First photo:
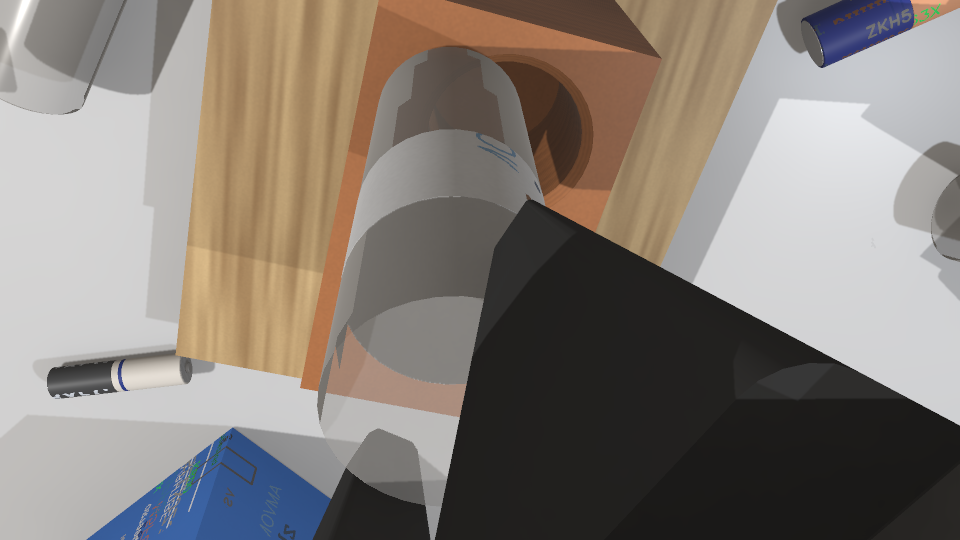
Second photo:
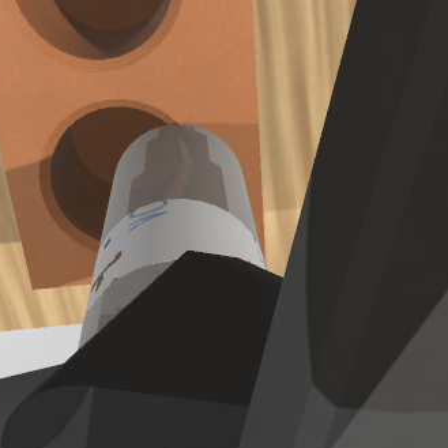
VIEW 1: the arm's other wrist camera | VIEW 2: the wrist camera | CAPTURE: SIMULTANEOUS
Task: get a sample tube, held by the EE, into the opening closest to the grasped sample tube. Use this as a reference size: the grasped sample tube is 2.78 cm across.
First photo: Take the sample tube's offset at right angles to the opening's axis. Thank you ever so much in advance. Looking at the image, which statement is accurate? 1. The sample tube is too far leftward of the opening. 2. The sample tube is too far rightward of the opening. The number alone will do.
1
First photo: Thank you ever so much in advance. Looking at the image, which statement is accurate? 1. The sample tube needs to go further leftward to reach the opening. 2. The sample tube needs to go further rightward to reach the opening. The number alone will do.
2
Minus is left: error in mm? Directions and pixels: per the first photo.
-10.4 mm
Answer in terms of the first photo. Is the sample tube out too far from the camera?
No
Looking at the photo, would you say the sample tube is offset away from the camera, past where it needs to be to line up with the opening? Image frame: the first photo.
No
